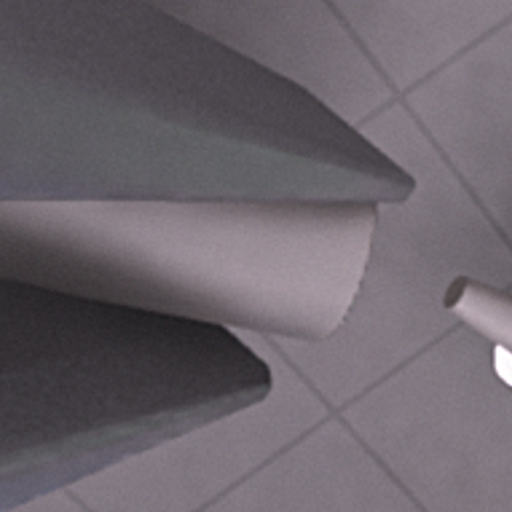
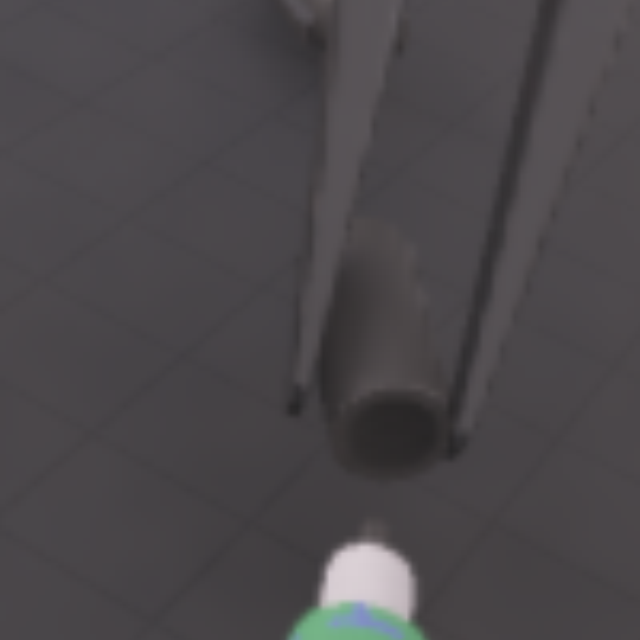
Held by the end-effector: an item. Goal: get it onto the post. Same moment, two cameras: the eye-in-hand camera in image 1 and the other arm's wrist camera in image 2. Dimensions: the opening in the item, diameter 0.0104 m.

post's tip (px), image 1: (454, 292)
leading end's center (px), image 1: (337, 247)
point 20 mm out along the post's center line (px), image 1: (241, 178)
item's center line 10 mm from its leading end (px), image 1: (206, 217)
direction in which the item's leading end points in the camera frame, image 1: [0.84, 0.23, 0.50]
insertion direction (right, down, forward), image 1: [0.74, 0.45, 0.50]
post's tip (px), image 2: (375, 532)
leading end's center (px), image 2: (393, 435)
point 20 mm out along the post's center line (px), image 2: (389, 423)
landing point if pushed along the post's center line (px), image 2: (384, 503)
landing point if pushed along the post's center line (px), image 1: (467, 315)

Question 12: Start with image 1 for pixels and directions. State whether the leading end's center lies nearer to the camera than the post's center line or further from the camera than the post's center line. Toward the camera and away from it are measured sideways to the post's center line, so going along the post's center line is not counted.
nearer

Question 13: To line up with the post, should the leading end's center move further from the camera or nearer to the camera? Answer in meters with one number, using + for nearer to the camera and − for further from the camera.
-0.004

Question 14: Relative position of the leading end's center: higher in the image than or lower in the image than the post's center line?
lower

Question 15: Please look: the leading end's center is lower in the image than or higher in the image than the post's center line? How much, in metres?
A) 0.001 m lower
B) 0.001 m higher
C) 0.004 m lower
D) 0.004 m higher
A

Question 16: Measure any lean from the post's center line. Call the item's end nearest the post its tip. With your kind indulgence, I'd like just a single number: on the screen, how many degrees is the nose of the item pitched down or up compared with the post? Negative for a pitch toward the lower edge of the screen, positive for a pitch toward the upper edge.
+14°
